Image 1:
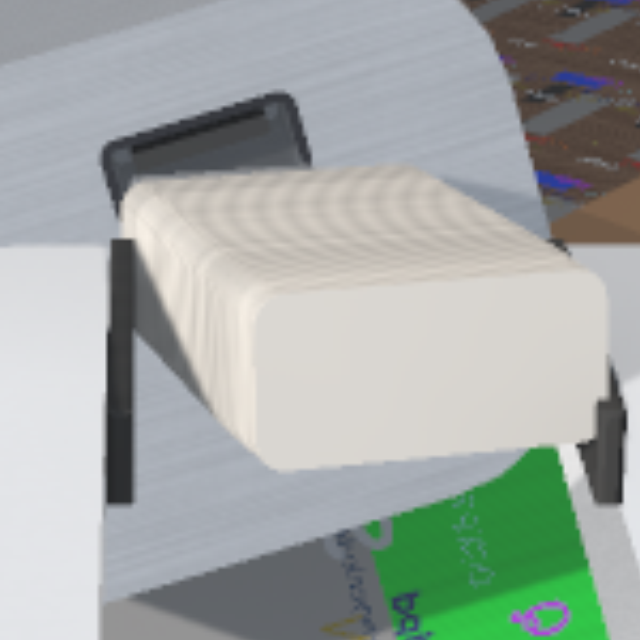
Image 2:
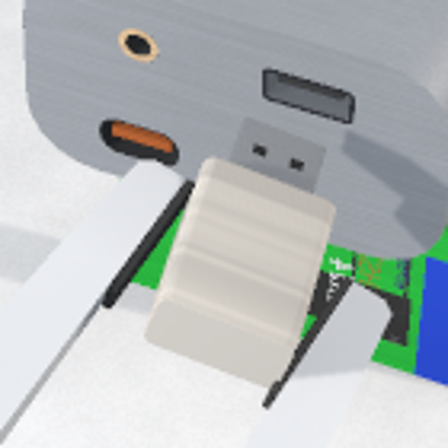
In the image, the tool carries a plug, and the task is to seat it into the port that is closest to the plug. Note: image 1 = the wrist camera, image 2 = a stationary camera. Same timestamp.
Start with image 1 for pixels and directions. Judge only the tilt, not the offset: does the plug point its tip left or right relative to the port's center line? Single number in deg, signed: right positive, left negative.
-10

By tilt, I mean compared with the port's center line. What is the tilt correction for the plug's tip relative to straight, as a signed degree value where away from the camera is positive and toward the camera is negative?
-3°

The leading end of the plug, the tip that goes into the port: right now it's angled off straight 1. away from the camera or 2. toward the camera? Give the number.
1

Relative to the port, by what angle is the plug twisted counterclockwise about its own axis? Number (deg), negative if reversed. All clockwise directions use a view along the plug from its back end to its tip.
-16
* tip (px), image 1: (221, 204)
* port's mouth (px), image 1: (206, 159)
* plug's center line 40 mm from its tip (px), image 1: (433, 368)
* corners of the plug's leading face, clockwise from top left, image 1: (129, 176), (310, 163), (311, 232), (131, 245)
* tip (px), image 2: (281, 141)
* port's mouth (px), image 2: (308, 96)
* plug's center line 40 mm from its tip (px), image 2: (218, 344)
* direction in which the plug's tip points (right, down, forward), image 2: [0.26, -0.65, 0.71]
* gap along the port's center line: 9.9 mm
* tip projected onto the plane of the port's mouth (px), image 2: (308, 95)
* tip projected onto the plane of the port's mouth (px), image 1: (205, 158)

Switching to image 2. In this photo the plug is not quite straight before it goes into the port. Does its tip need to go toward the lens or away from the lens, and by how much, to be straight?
Toward the lens, 7°

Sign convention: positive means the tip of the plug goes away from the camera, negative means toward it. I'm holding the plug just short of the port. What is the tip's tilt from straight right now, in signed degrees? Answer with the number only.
7
